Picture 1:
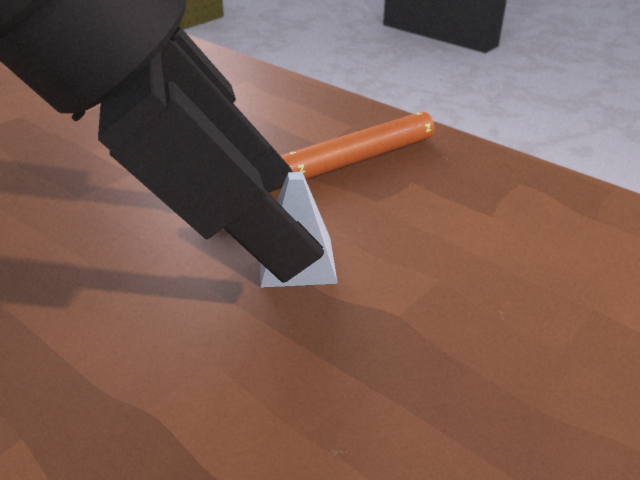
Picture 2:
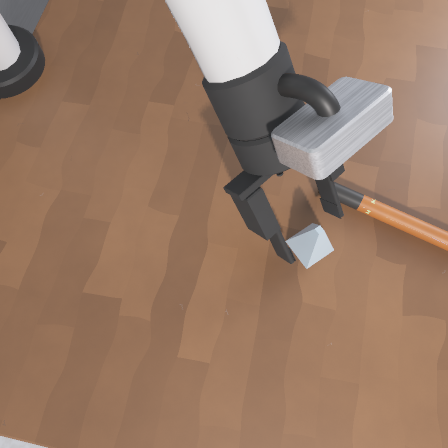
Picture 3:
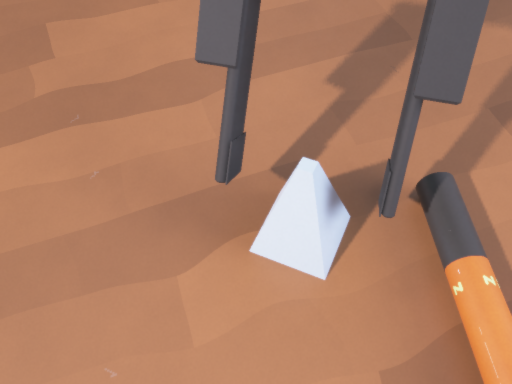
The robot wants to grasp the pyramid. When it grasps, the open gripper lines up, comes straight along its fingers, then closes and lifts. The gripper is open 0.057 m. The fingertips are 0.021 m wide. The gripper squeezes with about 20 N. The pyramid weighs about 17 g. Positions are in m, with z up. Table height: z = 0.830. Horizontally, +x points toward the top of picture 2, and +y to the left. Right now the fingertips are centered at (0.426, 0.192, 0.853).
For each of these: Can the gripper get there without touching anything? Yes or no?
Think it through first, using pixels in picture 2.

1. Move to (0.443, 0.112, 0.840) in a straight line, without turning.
Path of the gripper's tip: (310, 235) to (391, 222)
Height above the table: 0.023 m to 0.010 m
After 0.021 m, a finger hits the pyramid at (301, 247).
Answer: No
